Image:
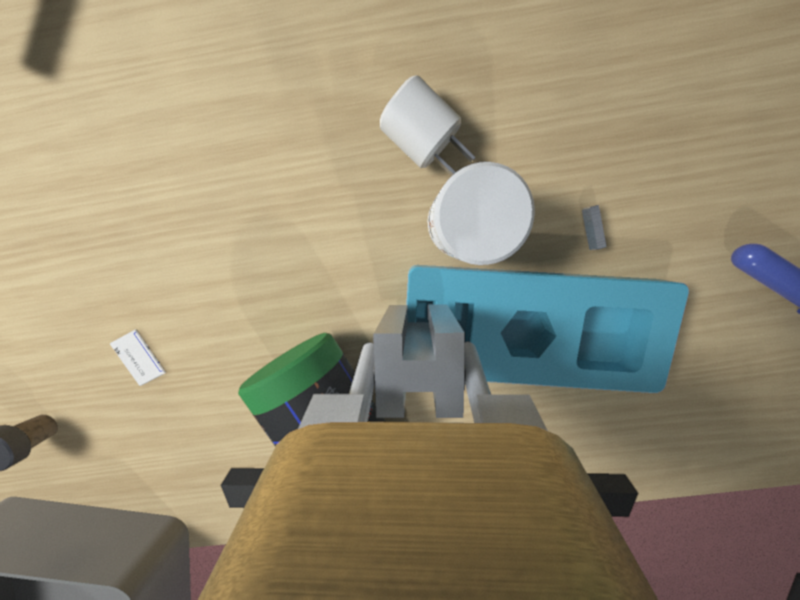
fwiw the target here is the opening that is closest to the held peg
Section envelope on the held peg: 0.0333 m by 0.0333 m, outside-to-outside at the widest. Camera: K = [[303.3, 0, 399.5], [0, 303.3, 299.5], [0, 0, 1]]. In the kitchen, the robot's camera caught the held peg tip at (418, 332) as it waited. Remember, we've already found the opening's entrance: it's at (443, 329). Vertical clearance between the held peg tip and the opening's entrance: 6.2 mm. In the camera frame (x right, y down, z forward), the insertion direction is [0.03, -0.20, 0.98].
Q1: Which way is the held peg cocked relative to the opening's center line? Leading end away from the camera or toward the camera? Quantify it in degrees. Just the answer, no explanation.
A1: Away, 3.2 degrees
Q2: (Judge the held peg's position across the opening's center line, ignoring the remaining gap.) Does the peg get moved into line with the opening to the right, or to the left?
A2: right
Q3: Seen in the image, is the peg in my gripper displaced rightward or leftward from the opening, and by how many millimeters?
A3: Leftward, 15.1 mm
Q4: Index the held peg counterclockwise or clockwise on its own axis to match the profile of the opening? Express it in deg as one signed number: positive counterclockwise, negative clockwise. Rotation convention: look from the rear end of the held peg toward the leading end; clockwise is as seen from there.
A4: -4.8
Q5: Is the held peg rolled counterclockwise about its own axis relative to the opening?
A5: Yes
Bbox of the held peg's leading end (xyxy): [389, 304, 447, 360]
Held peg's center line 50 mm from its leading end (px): (418, 362)
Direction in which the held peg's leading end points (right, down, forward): [0.06, -0.15, 0.99]
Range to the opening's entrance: 18.6 cm
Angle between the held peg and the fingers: 14.9 degrees
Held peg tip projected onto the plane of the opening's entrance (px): (418, 329)
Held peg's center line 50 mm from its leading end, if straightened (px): (421, 368)
